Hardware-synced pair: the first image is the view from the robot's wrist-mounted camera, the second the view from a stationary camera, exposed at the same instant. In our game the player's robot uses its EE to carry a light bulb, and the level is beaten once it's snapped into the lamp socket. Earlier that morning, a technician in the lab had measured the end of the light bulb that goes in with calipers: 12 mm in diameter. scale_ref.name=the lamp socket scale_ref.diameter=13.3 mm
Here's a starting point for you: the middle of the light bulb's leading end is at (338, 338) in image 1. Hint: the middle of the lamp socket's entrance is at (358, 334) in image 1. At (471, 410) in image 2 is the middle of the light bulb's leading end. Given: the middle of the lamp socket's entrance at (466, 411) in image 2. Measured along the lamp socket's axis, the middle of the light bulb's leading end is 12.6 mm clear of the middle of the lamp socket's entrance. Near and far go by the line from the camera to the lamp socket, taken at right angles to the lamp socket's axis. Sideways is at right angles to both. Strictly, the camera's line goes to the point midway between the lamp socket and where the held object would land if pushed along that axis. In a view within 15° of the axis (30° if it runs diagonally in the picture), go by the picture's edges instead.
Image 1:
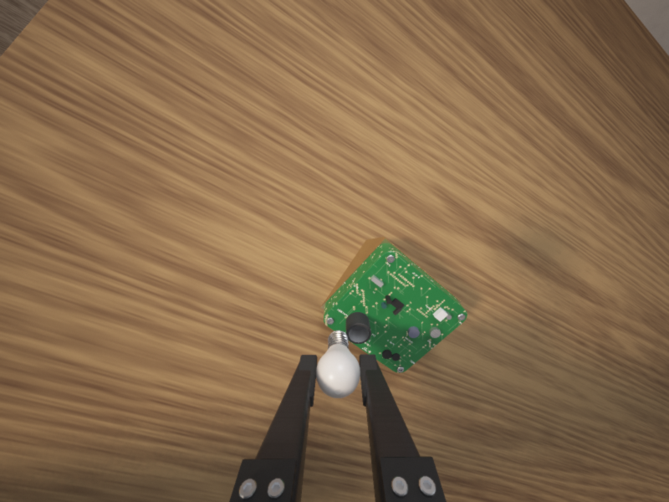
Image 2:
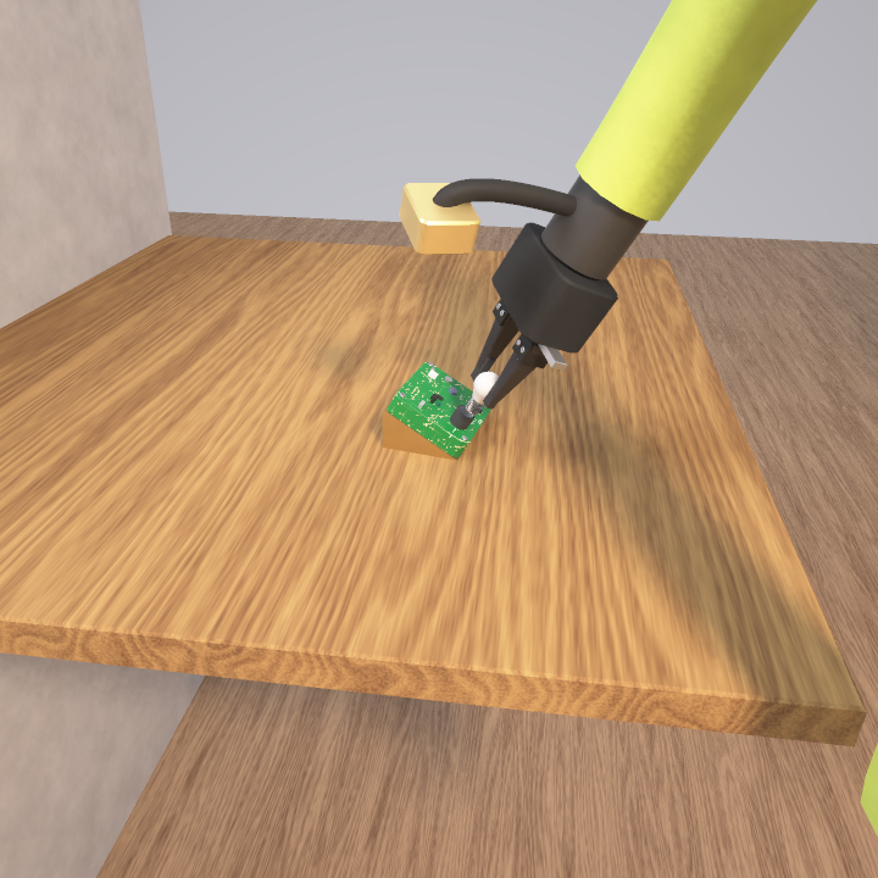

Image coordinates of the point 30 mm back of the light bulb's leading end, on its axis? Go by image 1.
(338, 379)

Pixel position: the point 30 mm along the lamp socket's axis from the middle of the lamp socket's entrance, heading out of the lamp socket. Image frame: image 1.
(362, 370)

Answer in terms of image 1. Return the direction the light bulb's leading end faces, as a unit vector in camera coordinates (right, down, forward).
[-0.02, -0.34, 0.94]

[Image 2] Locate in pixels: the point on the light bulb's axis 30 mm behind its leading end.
(490, 382)

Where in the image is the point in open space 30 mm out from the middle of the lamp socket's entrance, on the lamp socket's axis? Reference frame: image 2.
(484, 384)

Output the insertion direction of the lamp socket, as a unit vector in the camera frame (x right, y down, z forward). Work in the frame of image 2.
[-0.47, 0.69, 0.55]

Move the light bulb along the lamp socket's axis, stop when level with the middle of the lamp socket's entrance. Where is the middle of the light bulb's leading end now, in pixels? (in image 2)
(463, 421)

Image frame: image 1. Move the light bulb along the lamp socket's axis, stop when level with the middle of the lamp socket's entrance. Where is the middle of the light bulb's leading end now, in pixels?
(338, 324)

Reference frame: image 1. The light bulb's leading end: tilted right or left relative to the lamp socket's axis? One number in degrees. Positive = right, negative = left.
0

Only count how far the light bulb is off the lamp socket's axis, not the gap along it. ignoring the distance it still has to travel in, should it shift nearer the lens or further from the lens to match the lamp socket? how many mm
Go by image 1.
further from the lens, 8 mm

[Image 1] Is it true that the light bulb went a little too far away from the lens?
No
